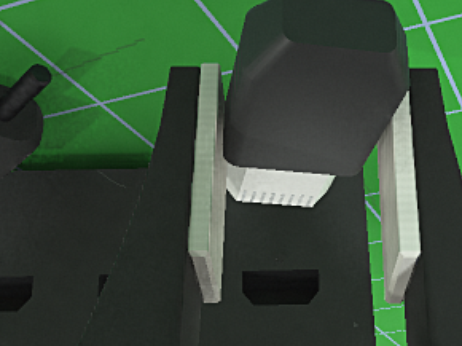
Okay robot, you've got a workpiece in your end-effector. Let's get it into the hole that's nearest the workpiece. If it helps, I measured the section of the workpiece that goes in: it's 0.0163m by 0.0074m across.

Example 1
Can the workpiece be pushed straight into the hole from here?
No. Swing the workpiece's back end 10° left, pivoting on its leading end. Move the workpiece 1 mm right and 2 mm to the far side. Then push it straight in.
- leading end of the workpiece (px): (274, 182)
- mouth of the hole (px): (280, 287)
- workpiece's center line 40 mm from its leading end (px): (335, 30)
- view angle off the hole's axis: 18°
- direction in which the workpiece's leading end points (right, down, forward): [-0.20, 0.47, 0.86]
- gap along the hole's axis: 58 mm
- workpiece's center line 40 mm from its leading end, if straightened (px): (273, 29)
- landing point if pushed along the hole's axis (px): (275, 295)
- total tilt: 10°
